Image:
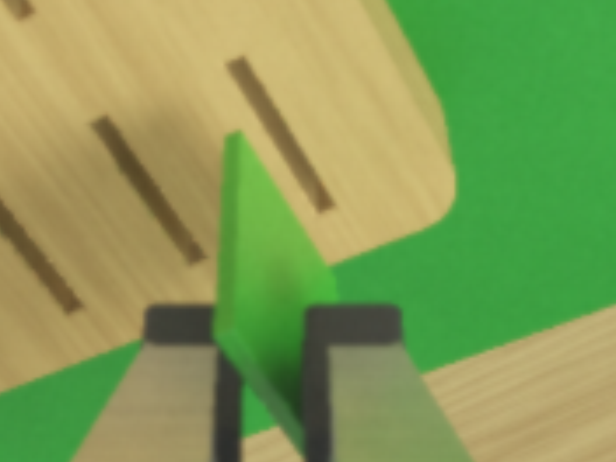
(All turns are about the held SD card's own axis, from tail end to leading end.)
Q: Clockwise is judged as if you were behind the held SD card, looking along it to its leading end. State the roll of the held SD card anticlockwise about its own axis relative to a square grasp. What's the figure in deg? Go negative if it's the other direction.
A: 27

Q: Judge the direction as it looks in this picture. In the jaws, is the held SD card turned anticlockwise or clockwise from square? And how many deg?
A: 27 degrees anticlockwise
